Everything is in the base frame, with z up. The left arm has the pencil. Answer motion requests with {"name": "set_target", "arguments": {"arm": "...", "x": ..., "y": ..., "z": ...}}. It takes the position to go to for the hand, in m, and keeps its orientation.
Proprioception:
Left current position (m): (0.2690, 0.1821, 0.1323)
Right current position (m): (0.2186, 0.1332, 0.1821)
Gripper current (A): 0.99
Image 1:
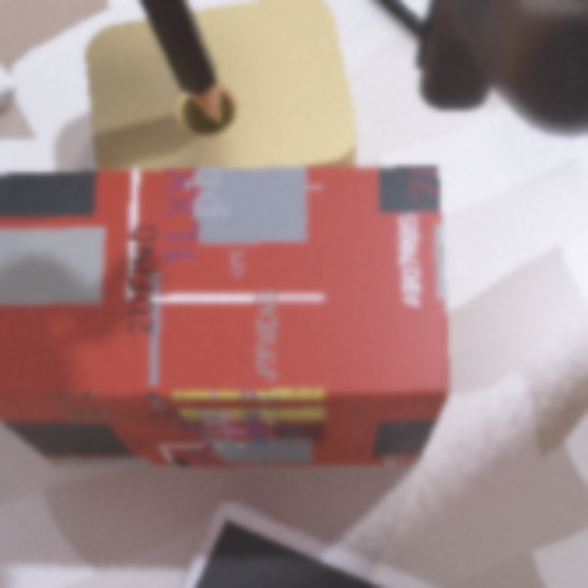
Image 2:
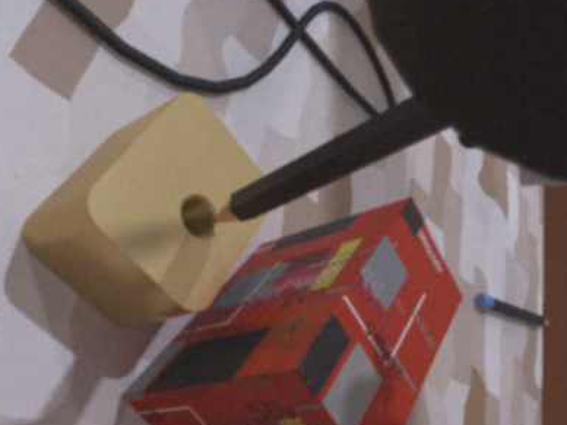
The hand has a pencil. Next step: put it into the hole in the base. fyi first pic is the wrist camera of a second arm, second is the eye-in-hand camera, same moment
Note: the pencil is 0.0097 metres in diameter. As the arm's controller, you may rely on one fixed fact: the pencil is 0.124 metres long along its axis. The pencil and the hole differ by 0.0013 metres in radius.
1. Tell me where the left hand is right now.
(0.2690, 0.1821, 0.1323)
